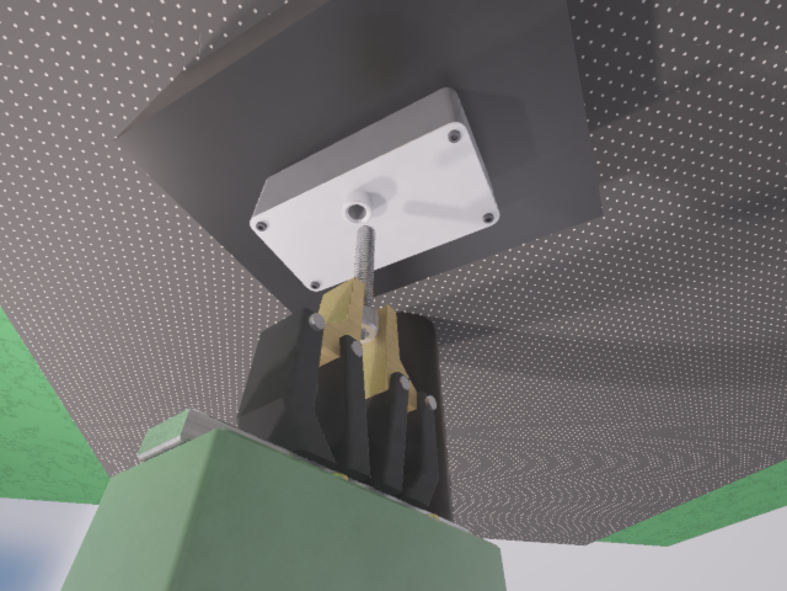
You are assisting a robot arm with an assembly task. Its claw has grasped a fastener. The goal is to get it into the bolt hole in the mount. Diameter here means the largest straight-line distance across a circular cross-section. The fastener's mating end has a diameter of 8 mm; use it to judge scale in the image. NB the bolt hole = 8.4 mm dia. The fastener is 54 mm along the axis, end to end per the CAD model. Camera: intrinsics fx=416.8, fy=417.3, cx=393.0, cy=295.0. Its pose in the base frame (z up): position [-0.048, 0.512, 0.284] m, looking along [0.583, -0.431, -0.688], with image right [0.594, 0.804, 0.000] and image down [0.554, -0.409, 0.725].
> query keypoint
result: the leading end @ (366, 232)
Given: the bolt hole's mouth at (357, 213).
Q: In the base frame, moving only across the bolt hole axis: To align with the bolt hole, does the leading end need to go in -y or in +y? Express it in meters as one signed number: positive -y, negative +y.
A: +0.004

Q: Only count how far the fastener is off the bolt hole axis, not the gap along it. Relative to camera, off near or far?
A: Near

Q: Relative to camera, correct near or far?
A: Far

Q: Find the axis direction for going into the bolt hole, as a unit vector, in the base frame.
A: [0.00, 0.00, -1.00]

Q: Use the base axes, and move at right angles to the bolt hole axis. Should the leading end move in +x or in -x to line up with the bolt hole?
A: -x

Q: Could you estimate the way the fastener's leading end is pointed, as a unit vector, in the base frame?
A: [0.00, 0.00, -1.00]

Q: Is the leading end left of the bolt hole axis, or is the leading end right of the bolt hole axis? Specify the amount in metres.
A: Right, 0.005 m

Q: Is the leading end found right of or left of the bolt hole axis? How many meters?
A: Right, 0.005 m

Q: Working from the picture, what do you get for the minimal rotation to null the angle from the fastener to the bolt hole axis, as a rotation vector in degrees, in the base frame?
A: [0, 0, 0]

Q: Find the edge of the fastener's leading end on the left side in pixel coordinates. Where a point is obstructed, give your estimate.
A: (357, 231)

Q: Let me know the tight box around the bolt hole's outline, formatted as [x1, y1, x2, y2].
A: [347, 206, 366, 221]

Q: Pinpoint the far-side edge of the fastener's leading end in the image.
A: (365, 239)

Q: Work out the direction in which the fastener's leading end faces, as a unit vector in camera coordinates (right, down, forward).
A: [0.00, -0.73, 0.69]

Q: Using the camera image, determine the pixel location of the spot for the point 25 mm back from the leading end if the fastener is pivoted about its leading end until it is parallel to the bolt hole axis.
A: (363, 273)

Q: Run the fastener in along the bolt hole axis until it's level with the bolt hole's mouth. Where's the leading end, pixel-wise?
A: (367, 212)

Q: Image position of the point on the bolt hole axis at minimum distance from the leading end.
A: (355, 233)
